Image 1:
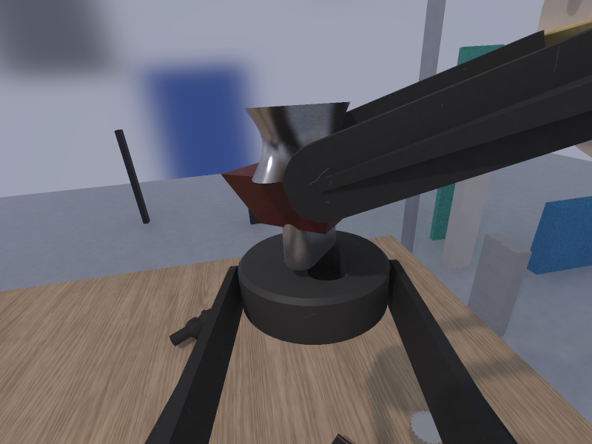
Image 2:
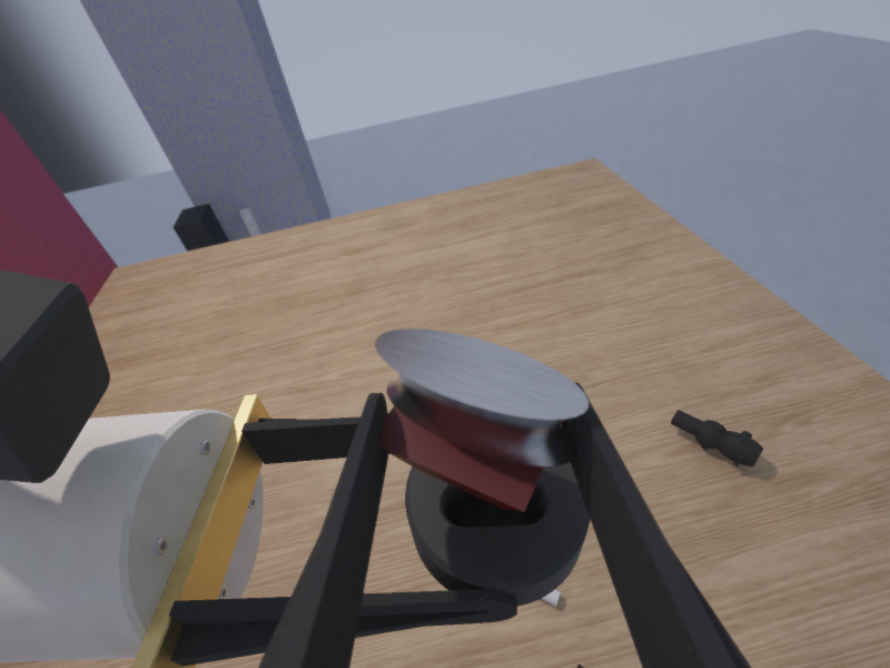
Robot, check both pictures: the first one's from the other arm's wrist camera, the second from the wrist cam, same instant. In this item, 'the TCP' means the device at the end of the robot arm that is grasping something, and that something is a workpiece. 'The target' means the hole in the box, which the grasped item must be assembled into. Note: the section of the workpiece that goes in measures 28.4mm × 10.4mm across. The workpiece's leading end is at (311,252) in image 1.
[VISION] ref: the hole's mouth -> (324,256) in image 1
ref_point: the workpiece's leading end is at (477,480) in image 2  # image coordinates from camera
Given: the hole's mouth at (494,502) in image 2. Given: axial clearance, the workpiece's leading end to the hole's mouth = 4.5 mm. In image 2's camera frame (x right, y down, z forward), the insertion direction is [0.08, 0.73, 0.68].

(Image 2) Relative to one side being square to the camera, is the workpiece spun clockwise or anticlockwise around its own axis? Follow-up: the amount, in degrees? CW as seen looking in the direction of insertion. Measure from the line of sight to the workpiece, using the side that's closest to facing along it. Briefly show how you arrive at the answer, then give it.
Across its tip, its midline runs from (440,464) to (517,498)
Square to the camera, that would run from (434,481) to (520,479)
So it's rolled about 28° clockwise
So: 28° clockwise
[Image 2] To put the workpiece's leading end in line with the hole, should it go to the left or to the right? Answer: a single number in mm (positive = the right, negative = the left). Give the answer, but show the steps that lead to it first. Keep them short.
Tip at (477,480), hole at (494,502)
Gap along the axis ≈ 4.5 mm
Pushed straight in, it lands at (477,487)
Its miss has a component of 16.4 px to the left
Scale that way ≈ 3.19 px/mm
Offset = 16.4 / 3.19 = 5.1 mm
So: 5.1
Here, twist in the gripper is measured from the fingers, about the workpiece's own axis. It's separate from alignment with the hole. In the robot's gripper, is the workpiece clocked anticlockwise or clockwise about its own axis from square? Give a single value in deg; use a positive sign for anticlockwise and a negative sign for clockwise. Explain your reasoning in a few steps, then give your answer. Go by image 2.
Across its tip, its midline runs from (440,464) to (517,498)
Square in the fingers, that would run from (434,482) to (519,478)
So it's rolled about 29° clockwise
So: -29
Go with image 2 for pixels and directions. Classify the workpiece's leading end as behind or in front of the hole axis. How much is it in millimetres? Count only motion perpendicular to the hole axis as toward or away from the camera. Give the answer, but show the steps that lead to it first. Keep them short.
Image 2: tip at (477,480), hole at (494,502)
Image 1: tip at (311,252), hole at (324,256)
Let g be the gap along the axis, d the offset away from image 2's camera, and s the offset to the right in image 2
s ≈ -5.2 mm
In image 2 it looks 6.1 mm out along the axis: 0.46 g + 0.89 d + 0.03 s = 6.1
In image 1 it looks 1.5 mm out along the axis: 0.88 g + 0.47 s = 1.5
Solving: g = 4.5 mm, d = 4.7 mm
So: 4.7 mm behind
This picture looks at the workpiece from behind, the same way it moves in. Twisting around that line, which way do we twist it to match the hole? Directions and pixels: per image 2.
Counterclockwise.
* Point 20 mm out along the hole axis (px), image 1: (323,208)
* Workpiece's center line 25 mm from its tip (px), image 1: (309,186)
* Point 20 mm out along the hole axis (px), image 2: (494,467)
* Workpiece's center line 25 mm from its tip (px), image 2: (474,433)
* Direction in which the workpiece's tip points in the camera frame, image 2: [0.08, 0.73, 0.68]
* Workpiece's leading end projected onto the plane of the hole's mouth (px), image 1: (312,263)
